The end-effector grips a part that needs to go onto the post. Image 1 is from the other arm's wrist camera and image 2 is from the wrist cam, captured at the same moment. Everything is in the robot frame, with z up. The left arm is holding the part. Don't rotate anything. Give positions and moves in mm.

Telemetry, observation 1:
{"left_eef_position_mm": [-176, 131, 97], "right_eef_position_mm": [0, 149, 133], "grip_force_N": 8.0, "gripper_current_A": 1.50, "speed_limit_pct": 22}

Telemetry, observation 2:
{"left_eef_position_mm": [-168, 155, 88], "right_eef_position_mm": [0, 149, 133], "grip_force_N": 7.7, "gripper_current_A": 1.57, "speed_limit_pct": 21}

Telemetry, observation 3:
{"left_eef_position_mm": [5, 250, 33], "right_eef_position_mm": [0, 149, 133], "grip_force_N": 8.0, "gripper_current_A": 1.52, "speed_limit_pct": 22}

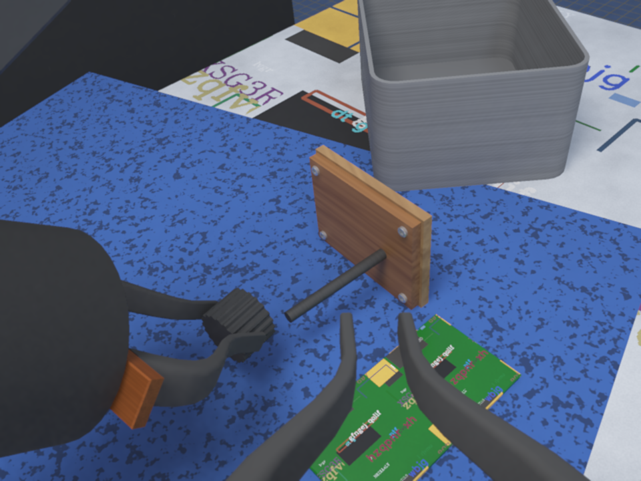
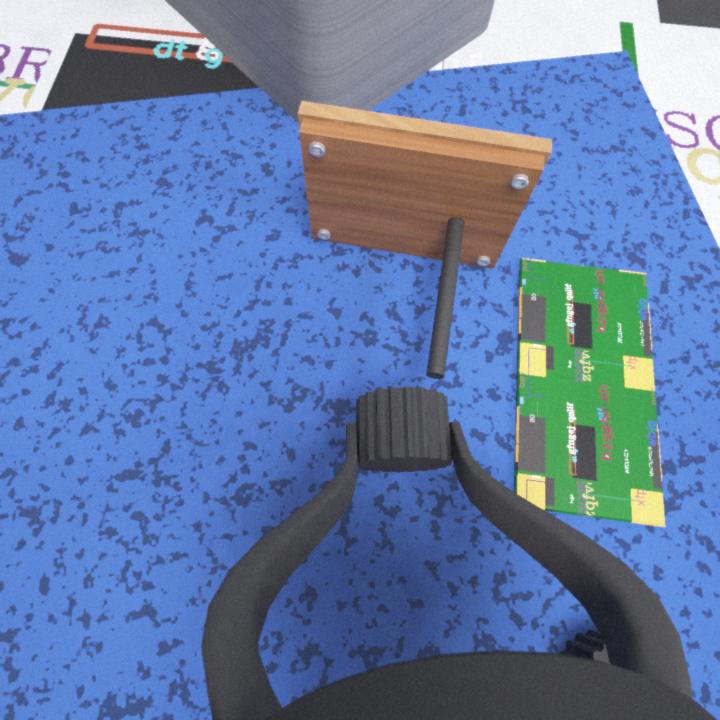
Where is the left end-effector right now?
[5, 250, 33]
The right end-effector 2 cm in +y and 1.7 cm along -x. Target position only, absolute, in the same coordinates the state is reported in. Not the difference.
[-17, 169, 133]
